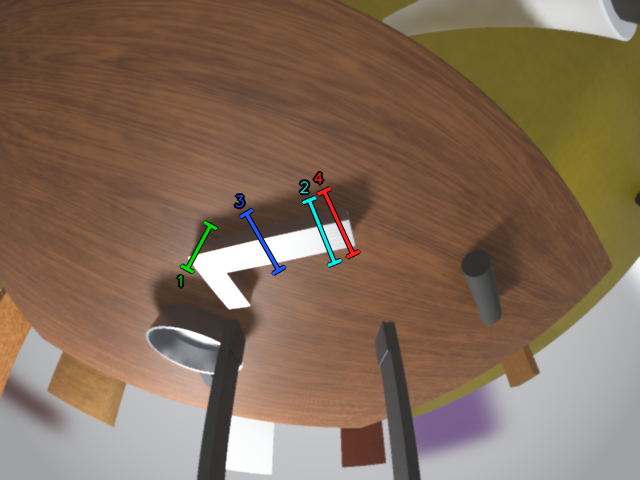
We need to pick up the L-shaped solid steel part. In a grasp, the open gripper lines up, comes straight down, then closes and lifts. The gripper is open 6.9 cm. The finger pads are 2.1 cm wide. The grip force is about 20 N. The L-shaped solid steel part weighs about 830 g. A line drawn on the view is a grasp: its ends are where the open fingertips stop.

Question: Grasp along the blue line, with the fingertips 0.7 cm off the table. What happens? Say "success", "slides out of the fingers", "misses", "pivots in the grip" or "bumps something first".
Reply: success
